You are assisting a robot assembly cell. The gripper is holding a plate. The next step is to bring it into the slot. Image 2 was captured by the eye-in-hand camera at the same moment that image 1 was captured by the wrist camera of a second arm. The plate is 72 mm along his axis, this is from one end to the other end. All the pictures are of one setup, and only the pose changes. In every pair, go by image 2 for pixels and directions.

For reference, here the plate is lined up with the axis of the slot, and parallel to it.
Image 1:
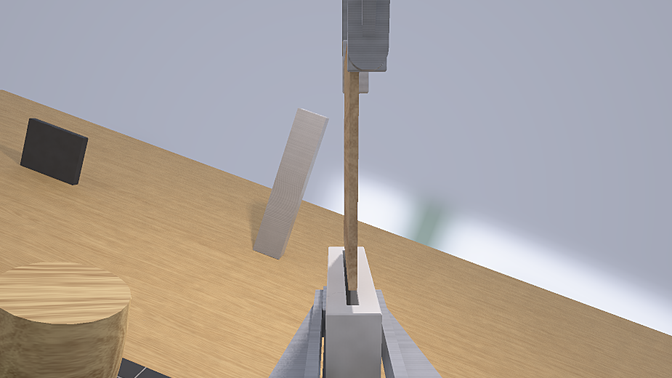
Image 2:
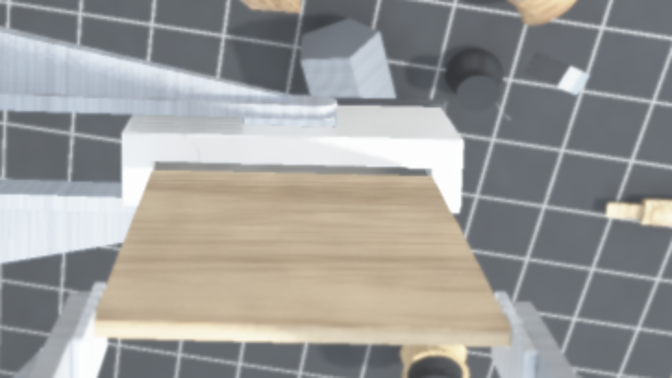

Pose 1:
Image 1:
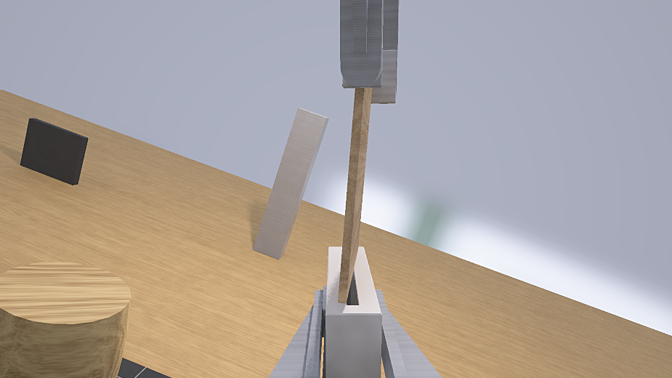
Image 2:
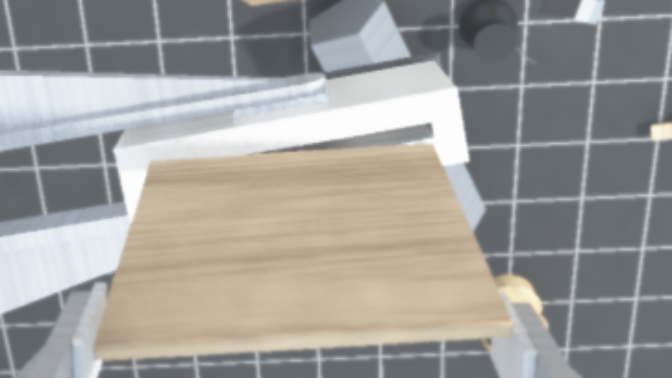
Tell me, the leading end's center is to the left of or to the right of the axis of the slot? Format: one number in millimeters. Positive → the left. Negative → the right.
0

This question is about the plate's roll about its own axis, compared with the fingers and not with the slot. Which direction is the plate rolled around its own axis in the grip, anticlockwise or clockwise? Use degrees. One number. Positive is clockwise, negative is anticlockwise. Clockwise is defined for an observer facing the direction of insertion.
-5

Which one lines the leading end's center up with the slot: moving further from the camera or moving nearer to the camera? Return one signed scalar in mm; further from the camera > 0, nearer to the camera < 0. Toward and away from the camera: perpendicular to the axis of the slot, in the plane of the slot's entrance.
0

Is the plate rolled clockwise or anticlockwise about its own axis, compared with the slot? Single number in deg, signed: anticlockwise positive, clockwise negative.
-7
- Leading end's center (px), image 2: [291, 157]
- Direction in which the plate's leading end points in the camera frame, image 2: [0.01, -0.22, 0.97]

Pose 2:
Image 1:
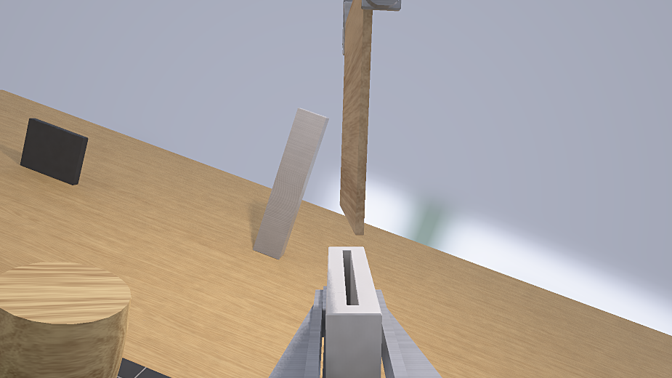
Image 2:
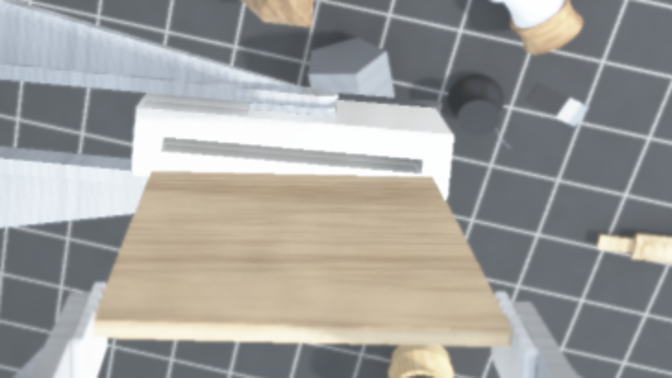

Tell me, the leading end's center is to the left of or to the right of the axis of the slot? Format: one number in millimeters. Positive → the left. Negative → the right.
0

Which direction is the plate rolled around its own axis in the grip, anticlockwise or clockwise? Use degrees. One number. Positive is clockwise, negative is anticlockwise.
0

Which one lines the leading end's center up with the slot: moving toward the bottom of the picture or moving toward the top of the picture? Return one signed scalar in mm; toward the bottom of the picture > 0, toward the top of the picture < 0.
0

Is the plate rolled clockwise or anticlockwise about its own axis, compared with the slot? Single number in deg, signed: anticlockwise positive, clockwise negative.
+3
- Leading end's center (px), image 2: [291, 178]
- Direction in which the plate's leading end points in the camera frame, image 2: [0.01, -0.15, 0.99]
